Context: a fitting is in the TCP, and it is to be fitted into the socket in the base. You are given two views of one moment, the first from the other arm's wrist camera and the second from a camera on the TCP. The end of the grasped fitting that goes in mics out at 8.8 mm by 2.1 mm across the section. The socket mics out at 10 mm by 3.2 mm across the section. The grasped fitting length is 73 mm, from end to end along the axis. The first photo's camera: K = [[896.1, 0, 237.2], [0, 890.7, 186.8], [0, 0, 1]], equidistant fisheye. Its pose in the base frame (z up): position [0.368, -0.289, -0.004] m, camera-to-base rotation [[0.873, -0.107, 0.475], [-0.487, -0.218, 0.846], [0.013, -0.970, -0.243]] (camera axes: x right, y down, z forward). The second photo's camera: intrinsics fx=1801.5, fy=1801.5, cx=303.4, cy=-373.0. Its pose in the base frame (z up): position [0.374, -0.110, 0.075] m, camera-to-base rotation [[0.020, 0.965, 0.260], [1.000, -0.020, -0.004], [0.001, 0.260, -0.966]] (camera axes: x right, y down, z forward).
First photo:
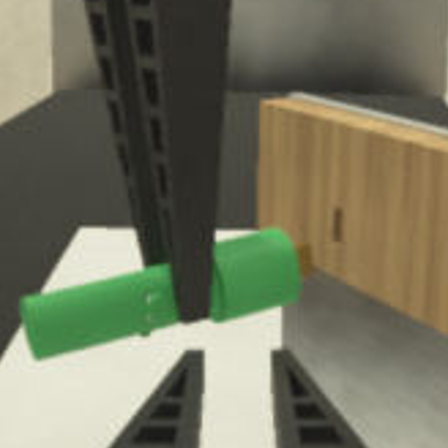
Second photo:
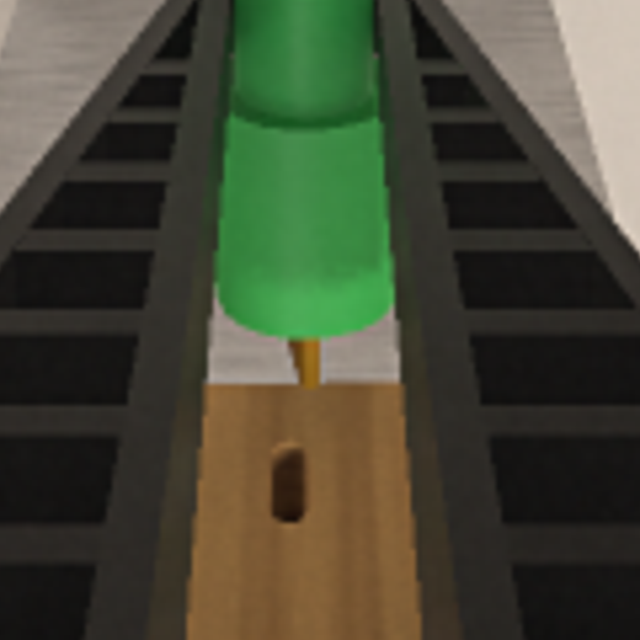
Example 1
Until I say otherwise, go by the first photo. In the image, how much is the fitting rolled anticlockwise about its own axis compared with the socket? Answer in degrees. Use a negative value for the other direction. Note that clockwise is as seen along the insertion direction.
10

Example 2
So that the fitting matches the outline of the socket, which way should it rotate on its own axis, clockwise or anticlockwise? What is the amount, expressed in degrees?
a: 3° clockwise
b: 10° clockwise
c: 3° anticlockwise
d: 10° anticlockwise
b

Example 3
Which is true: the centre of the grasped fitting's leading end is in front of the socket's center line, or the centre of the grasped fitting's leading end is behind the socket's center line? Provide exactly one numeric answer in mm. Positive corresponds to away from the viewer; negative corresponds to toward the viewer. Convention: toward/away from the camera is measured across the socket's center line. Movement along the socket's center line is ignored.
4
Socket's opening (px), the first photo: [337, 225]
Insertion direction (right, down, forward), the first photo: [0.87, -0.11, 0.48]
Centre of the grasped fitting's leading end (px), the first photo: [310, 257]
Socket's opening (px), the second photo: [289, 480]
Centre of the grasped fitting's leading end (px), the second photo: [303, 364]

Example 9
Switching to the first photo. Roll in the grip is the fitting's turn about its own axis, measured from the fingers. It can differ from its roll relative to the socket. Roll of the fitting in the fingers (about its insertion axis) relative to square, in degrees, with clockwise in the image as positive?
-10°

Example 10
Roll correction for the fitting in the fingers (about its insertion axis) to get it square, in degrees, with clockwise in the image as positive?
10°
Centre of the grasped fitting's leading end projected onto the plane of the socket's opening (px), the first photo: [332, 254]

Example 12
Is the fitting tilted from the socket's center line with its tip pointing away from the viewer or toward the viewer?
Toward

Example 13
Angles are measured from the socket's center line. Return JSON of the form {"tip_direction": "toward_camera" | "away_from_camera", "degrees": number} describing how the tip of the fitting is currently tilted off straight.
{"tip_direction": "toward_camera", "degrees": 3}
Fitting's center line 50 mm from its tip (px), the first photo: [125, 306]
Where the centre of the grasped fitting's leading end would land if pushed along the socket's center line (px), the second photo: [305, 422]

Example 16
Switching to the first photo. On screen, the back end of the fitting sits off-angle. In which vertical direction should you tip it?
Up

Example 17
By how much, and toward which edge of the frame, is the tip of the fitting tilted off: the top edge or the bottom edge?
4° toward the top edge

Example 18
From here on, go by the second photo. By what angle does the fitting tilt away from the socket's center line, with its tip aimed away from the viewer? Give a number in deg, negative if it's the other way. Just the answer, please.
-5

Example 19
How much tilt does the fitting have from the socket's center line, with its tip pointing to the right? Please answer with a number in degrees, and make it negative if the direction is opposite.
-1

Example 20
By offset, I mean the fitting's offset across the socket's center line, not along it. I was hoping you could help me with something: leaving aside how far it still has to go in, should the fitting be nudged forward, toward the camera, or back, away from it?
forward

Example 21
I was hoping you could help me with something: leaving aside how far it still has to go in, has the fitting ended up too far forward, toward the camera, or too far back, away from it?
back
